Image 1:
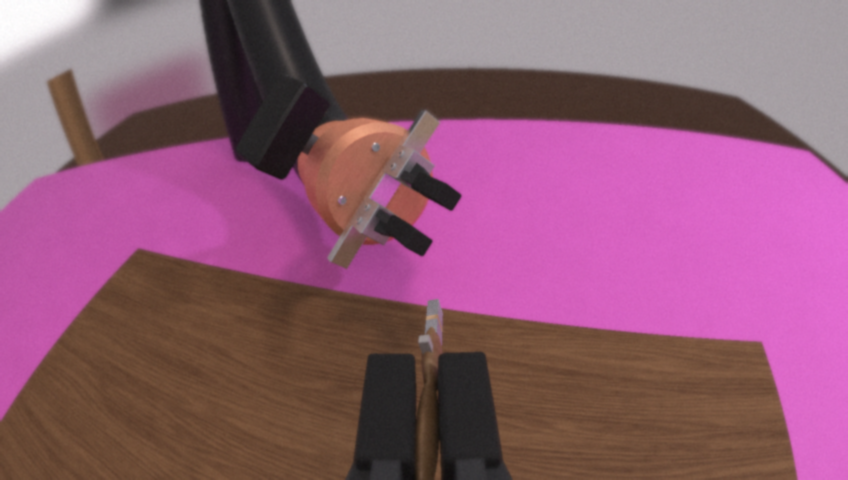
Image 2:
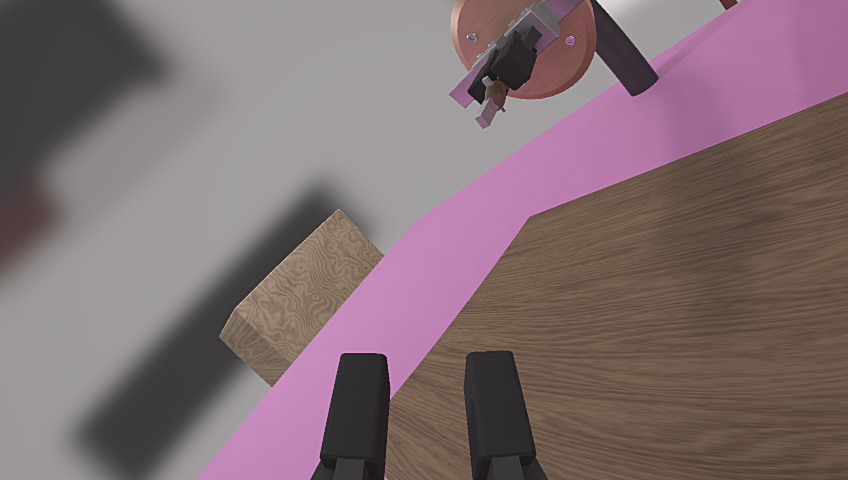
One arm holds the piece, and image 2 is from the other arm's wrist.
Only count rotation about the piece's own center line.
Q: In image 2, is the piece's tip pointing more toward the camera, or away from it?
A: Toward
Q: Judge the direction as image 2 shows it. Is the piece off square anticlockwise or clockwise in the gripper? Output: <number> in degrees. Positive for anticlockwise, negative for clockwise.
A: -13
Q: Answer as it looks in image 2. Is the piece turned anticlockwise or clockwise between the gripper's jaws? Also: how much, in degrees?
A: Clockwise, 13°
